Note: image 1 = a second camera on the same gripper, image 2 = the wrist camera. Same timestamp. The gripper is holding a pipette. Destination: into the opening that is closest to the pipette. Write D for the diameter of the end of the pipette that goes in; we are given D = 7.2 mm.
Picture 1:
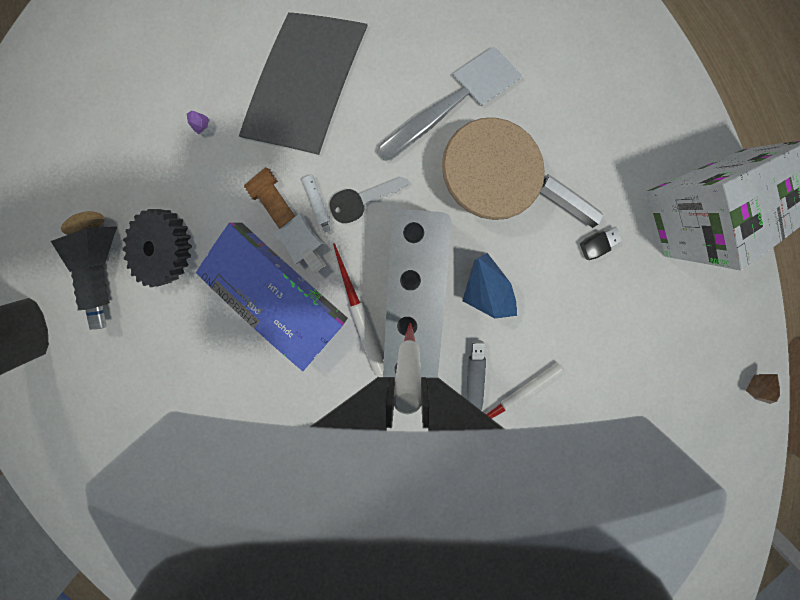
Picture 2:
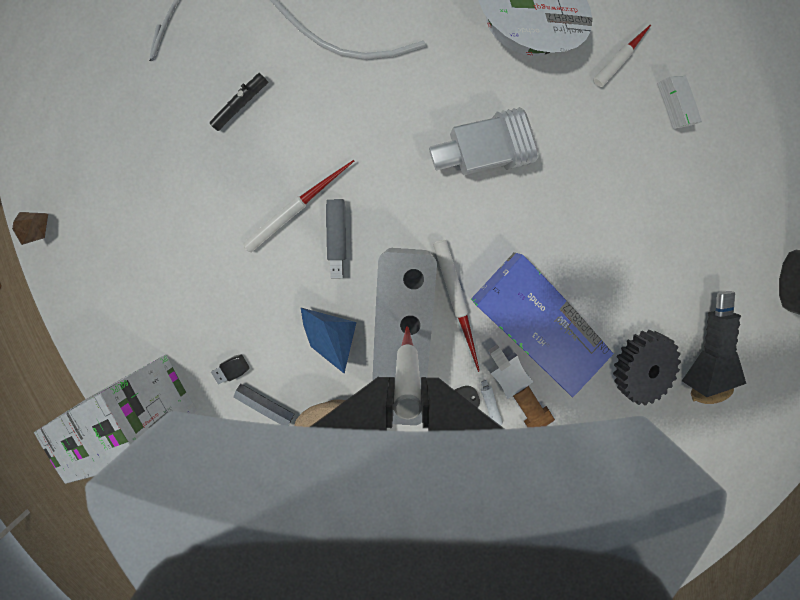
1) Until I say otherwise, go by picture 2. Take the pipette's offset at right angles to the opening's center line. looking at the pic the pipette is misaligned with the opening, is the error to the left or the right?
to the left
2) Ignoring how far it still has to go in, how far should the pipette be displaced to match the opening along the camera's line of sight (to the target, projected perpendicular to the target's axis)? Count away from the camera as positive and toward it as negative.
-1.3 mm
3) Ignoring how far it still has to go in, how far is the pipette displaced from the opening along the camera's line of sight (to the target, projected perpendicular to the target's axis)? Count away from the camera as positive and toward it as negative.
+1.3 mm
